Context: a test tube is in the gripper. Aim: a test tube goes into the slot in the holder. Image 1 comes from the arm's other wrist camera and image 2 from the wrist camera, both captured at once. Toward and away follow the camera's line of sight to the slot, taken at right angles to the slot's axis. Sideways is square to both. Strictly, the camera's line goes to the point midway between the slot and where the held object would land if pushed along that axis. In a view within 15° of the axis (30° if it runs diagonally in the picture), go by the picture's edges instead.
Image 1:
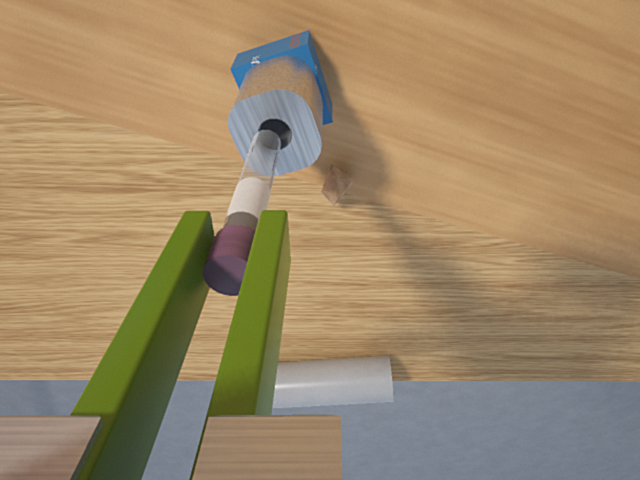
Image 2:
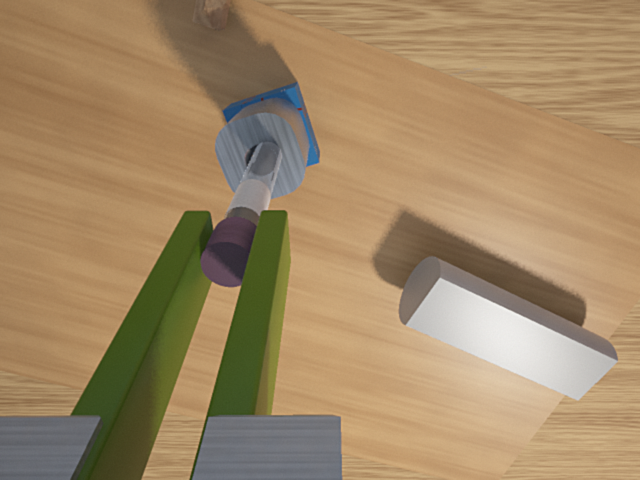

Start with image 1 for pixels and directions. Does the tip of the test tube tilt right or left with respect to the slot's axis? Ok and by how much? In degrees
right, 1.1 degrees
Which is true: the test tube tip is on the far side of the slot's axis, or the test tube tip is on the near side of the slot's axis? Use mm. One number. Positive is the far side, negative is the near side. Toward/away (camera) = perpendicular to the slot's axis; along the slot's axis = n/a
+3.2
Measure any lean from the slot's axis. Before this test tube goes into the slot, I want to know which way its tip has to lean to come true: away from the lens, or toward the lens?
Toward the lens
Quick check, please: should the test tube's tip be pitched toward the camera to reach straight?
Yes
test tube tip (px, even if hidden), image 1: (267, 141)
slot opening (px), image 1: (274, 134)
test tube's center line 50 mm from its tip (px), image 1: (244, 222)
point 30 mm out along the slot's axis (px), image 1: (265, 182)
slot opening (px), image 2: (261, 160)
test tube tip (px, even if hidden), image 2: (268, 154)
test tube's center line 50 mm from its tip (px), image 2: (244, 219)
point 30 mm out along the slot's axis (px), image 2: (246, 189)
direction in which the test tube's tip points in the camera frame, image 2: [0.00, -0.50, 0.87]
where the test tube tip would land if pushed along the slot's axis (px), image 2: (268, 153)
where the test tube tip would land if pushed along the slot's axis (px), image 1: (267, 141)
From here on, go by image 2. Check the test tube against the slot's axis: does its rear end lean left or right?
right
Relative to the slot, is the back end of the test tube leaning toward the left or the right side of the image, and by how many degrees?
Toward the right side, 1.9 degrees
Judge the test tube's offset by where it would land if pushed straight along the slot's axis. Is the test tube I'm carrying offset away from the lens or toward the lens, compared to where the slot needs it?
It's offset toward the lens.
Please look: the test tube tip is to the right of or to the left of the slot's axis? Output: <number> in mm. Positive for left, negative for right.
-1.3
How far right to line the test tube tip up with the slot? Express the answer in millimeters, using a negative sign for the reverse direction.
-1.3
